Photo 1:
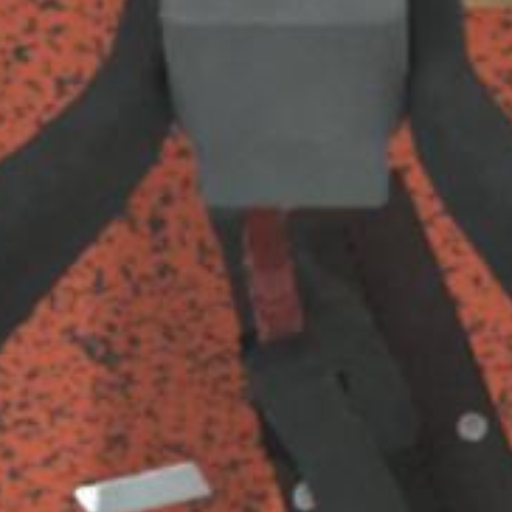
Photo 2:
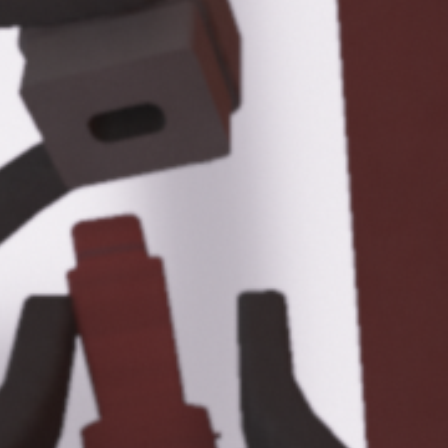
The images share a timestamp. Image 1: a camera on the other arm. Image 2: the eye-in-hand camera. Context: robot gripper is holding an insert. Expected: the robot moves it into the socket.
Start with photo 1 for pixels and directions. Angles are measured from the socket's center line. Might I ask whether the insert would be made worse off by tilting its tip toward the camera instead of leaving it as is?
Yes
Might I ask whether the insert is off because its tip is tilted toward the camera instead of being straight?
Yes
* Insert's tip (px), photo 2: (105, 227)
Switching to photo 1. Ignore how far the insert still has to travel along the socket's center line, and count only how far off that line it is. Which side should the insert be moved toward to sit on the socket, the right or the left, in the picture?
right
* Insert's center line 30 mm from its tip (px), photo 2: (141, 403)
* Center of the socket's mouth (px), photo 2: (126, 123)
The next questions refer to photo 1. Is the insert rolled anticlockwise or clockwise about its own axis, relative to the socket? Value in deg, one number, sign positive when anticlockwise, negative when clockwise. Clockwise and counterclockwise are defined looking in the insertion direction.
-16
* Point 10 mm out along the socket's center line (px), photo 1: (301, 185)
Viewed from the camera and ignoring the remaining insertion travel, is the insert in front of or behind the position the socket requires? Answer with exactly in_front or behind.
in_front
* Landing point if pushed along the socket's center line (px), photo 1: (259, 143)
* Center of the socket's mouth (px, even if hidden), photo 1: (298, 121)
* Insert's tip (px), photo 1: (266, 237)
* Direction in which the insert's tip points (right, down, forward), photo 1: [0.00, -0.63, -0.78]
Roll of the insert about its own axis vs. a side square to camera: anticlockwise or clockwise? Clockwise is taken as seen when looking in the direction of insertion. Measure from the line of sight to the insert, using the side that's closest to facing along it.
Clockwise
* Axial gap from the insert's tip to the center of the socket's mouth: 14.8 mm
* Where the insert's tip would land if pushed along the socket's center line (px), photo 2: (113, 150)
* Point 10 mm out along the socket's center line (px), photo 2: (122, 174)
